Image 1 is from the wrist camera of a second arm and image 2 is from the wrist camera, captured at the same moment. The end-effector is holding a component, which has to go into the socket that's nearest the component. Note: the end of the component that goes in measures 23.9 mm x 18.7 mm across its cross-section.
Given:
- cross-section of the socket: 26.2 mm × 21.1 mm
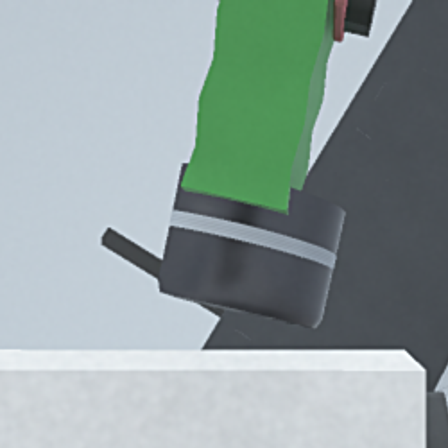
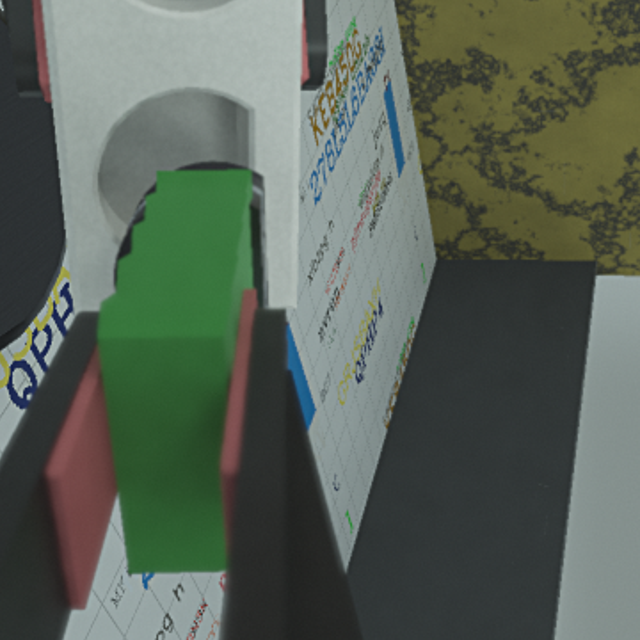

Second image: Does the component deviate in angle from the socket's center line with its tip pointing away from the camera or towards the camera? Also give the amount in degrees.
away, 4°

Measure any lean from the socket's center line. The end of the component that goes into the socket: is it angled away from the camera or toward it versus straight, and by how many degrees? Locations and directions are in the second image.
Away from the camera, 4°

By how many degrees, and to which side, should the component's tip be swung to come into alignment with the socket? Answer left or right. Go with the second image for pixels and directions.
12 degrees, left

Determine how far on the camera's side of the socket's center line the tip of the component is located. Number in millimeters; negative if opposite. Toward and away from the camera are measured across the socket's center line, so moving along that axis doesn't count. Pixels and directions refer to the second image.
-6.8

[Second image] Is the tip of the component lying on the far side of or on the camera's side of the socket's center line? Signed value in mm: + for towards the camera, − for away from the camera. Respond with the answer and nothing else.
-6.8

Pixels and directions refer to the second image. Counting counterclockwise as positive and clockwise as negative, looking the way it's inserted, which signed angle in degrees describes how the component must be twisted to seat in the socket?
-2°

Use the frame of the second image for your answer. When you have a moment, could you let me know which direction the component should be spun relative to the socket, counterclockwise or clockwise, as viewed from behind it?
Clockwise
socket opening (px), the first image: (238, 351)
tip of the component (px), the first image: (224, 308)
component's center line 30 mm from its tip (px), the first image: (275, 62)
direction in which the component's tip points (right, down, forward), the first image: [-0.22, 0.97, 0.07]
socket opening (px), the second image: (194, 186)
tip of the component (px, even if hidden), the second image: (217, 242)
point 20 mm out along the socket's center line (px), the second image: (214, 238)
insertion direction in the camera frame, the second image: [-0.25, -0.46, 0.85]
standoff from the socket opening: 5.3 mm
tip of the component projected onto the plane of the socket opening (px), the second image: (212, 228)
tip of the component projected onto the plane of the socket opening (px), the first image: (224, 351)

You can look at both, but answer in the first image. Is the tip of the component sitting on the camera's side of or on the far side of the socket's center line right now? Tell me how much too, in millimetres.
far side, 6.6 mm

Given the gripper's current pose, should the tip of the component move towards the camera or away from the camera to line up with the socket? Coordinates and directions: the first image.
towards

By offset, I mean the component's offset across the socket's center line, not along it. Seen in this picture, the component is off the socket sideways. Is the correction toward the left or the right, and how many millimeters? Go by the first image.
Toward the right, 1.6 mm

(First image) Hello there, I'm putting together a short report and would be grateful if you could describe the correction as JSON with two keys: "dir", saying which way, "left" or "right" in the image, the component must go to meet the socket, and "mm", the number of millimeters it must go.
{"dir": "right", "mm": 1.6}
